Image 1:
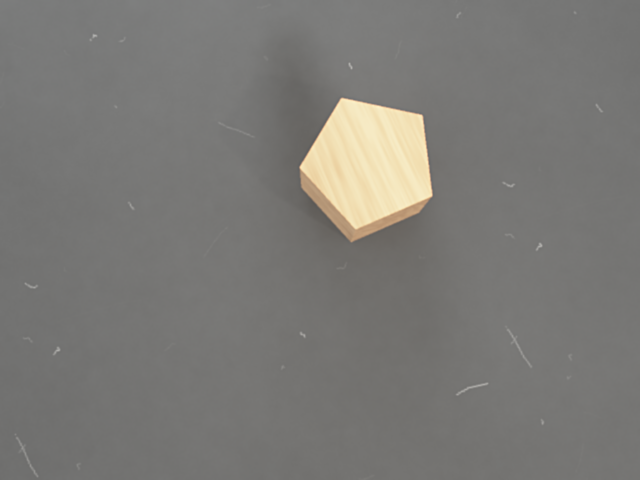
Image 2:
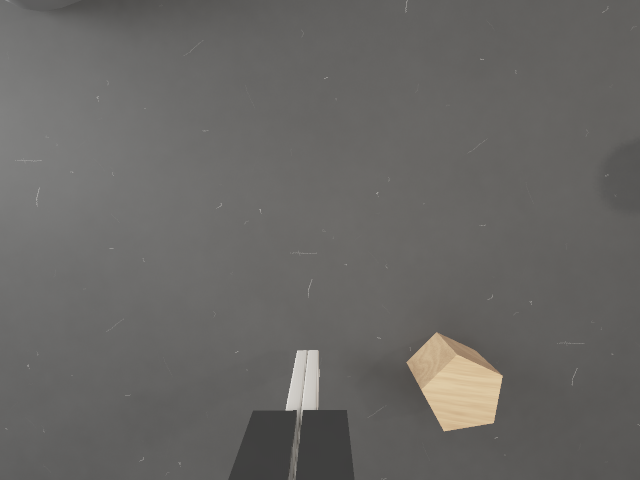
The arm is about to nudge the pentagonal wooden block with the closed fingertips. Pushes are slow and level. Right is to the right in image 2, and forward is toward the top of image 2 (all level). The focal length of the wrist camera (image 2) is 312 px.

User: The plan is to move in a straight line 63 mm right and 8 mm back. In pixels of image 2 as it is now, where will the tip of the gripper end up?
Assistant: (426, 376)

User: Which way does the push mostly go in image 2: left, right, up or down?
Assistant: right

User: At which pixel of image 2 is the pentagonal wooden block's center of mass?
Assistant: (452, 379)

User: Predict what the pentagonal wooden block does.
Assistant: It slides along with almost no turn.
